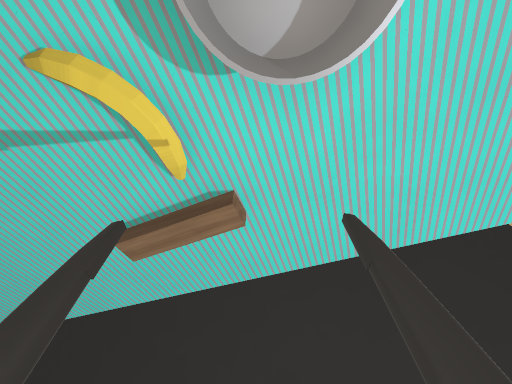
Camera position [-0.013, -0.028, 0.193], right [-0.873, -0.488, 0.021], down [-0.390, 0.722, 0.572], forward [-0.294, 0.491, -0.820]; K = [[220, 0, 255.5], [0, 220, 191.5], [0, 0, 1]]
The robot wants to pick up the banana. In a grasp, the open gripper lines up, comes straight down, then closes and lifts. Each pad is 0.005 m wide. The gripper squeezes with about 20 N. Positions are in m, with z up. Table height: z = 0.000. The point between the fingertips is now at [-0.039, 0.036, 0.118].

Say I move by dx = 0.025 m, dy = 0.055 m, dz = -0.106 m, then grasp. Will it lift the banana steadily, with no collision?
No

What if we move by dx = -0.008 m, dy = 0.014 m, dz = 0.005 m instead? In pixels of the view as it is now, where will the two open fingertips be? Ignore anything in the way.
[131, 256] and [338, 249]

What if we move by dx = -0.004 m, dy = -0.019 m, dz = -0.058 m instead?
[180, 144] and [336, 139]
